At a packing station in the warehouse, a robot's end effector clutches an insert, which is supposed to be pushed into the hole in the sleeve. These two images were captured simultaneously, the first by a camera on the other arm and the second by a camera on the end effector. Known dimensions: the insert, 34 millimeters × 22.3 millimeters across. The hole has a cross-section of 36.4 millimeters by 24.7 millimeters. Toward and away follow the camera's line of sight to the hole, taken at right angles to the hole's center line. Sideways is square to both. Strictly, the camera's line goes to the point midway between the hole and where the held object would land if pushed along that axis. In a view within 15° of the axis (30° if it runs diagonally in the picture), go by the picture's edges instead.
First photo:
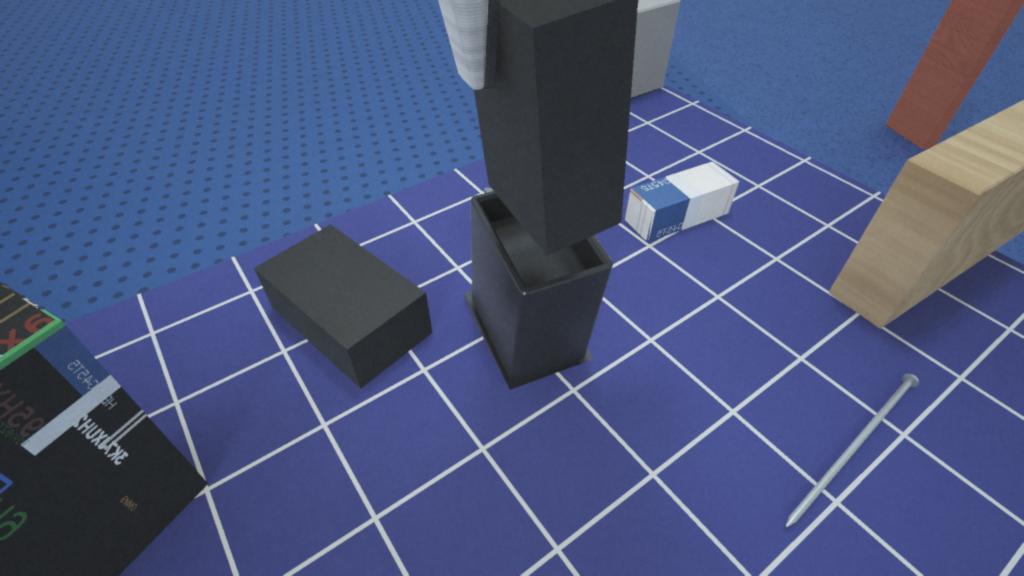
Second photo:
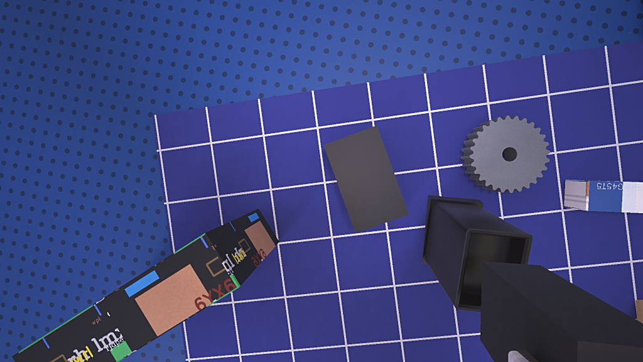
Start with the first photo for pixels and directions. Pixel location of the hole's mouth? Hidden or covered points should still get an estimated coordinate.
(539, 229)

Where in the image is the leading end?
(551, 202)

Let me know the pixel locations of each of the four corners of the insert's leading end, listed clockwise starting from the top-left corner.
(488, 184), (555, 158), (621, 222), (547, 256)

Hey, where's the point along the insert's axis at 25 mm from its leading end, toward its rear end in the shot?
(547, 122)

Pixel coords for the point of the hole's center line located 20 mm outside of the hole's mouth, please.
(545, 179)

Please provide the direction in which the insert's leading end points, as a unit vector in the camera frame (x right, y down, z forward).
[0.10, 0.65, 0.75]

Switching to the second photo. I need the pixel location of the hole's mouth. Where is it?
(492, 273)

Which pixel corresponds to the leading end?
(509, 303)

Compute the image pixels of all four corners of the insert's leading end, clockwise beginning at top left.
(482, 261), (540, 265), (537, 345), (480, 339)

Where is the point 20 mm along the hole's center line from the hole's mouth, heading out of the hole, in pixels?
(518, 297)

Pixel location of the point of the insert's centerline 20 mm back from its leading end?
(536, 329)

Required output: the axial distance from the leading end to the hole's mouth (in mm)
16

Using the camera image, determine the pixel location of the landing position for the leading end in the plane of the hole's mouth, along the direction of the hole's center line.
(490, 283)

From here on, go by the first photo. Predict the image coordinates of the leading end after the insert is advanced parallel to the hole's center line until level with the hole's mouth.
(545, 241)

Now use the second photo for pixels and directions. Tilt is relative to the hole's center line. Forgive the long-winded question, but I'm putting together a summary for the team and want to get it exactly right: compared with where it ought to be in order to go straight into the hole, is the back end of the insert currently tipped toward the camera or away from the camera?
Toward

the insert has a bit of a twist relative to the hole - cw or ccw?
ccw

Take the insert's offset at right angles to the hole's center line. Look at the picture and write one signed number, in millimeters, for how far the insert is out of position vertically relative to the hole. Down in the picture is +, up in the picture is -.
+4 mm

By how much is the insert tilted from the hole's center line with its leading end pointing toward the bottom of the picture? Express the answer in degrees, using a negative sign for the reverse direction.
1

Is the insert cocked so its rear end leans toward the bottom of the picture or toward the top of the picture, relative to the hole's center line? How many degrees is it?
1° up

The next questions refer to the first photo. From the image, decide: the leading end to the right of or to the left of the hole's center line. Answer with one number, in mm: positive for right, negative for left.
2

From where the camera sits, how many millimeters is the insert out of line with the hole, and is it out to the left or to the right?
2 mm, to the right
